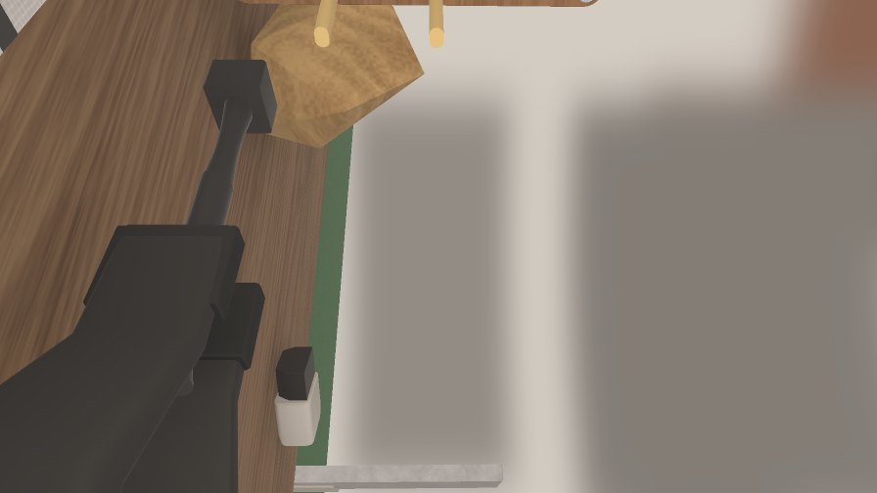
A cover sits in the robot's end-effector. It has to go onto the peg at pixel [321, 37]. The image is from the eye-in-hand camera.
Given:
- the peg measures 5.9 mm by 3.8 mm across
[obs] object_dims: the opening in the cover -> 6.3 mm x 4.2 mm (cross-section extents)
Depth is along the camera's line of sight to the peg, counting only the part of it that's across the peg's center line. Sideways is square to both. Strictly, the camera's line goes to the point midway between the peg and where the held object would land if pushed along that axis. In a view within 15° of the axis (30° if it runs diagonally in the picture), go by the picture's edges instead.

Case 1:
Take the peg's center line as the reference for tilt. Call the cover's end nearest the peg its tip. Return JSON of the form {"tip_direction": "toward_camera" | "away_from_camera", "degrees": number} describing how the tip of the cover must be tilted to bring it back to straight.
{"tip_direction": "away_from_camera", "degrees": 3}
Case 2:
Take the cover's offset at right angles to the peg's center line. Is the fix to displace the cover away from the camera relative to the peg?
No
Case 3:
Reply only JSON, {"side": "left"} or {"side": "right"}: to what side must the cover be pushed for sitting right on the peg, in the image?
{"side": "right"}
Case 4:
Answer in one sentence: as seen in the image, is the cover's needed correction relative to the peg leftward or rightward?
Its needed correction is rightward.
